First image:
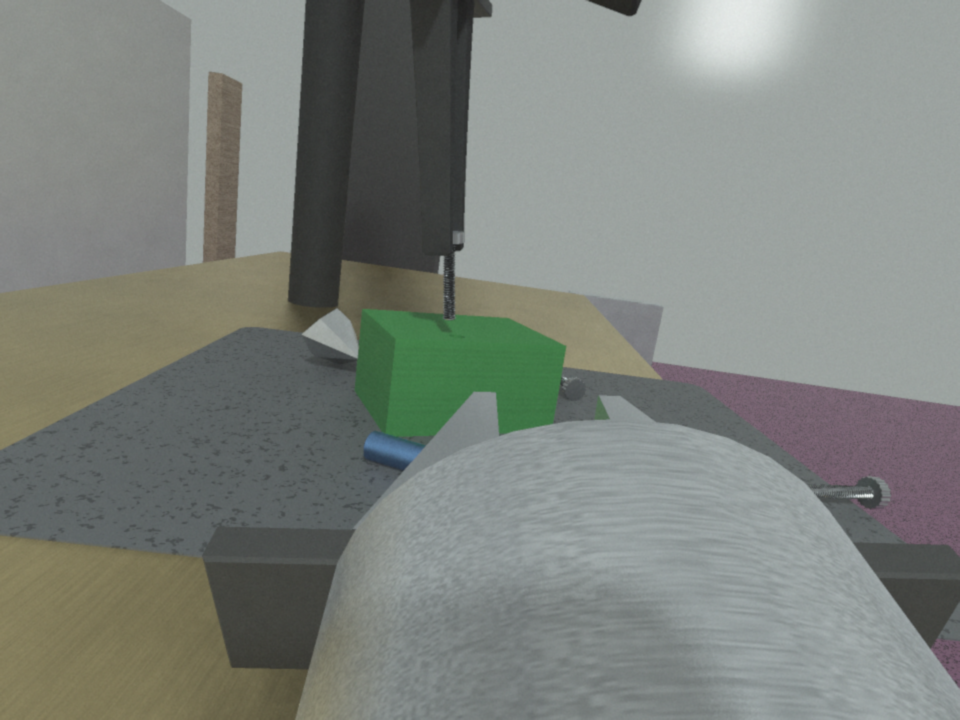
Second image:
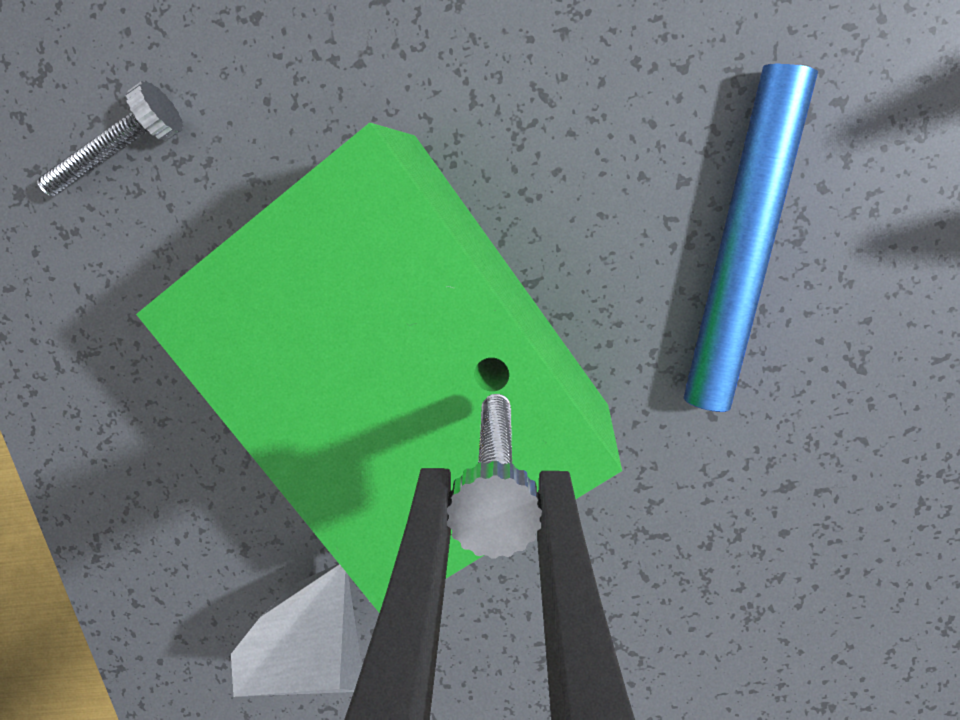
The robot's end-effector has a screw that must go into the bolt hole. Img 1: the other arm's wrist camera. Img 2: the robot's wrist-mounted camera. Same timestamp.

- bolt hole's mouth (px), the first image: (457, 336)
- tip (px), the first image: (449, 319)
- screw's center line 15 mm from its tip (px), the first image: (449, 287)
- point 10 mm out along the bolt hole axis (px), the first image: (459, 315)
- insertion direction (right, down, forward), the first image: [-0.14, 0.96, 0.23]
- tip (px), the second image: (496, 406)
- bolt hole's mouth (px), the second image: (491, 374)
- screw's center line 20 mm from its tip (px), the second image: (495, 453)
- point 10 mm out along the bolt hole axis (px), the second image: (487, 387)
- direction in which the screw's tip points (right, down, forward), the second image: [0.03, -0.35, 0.94]
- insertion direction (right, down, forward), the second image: [0.11, -0.25, 0.96]
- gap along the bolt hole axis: 7.9 mm
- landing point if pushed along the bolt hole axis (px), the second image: (499, 395)
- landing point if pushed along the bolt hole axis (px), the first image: (447, 335)
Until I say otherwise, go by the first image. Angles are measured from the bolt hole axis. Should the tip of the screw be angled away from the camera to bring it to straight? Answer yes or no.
no
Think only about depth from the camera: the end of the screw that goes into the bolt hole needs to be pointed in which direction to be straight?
Toward the camera
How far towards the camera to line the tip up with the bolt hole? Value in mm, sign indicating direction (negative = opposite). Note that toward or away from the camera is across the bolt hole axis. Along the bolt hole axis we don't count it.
-0.5
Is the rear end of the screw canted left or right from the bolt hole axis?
left
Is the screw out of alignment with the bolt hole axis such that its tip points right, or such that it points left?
right
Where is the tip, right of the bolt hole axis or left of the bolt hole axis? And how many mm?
4.8 mm left
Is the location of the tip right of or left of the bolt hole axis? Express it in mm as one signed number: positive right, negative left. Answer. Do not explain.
-4.8
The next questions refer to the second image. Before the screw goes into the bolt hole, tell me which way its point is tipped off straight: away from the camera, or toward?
Toward
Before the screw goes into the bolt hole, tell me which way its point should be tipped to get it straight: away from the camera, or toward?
Away
